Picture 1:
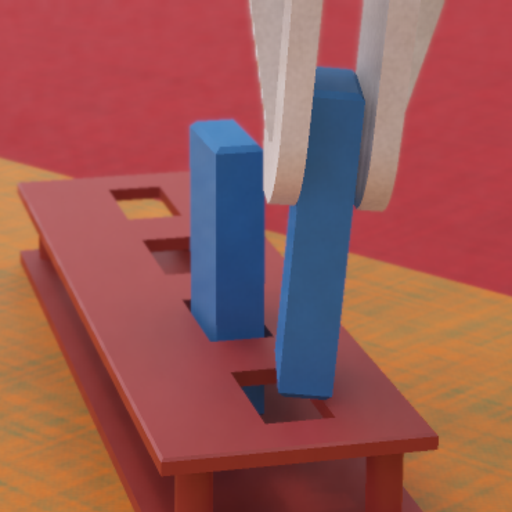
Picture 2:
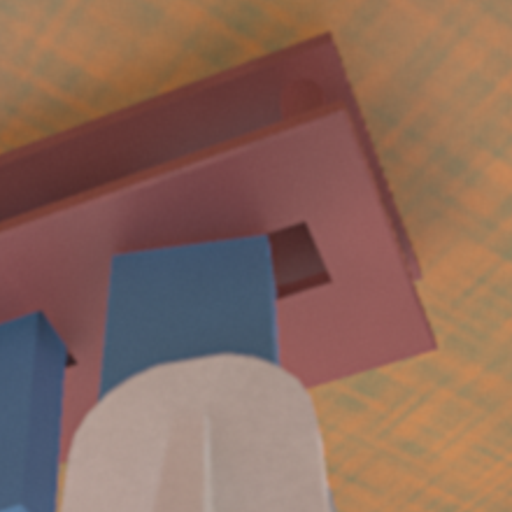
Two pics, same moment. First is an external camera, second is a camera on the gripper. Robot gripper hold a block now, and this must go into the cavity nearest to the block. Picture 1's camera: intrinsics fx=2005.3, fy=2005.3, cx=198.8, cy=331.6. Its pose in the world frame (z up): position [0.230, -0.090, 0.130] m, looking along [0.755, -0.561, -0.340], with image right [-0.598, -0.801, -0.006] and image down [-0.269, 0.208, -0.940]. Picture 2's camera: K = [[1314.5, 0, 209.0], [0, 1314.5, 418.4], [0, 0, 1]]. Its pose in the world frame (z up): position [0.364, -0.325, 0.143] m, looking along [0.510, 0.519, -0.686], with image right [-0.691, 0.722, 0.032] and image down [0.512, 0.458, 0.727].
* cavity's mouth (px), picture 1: [281, 394]
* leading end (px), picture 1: [302, 378]
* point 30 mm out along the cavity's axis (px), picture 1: [283, 184]
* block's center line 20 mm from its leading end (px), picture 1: [316, 241]
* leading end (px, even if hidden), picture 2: [194, 267]
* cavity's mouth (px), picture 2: [237, 278]
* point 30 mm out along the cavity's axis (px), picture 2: [251, 476]
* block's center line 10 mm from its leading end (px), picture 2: [193, 321]
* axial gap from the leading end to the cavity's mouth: 1 mm
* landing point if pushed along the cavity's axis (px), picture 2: [194, 264]
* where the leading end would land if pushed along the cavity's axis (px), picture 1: [302, 382]
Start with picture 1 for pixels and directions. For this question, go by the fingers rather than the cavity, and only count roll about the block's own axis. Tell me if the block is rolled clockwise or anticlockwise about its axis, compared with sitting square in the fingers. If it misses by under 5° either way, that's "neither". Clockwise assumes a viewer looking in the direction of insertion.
neither
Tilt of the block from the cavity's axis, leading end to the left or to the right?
left
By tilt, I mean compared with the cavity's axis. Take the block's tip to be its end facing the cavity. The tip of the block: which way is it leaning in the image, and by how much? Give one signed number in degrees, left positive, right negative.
5°
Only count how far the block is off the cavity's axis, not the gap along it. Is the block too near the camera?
No
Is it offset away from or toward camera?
Away
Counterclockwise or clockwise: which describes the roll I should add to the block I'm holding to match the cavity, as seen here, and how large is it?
Counterclockwise, 13°.
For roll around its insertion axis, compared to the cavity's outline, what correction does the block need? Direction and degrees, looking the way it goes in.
Counterclockwise 13°
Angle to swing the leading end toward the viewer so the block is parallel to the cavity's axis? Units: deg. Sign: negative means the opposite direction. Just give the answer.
-1
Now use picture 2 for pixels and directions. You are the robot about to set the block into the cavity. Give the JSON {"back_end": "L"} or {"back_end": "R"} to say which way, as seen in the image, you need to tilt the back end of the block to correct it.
{"back_end": "R"}
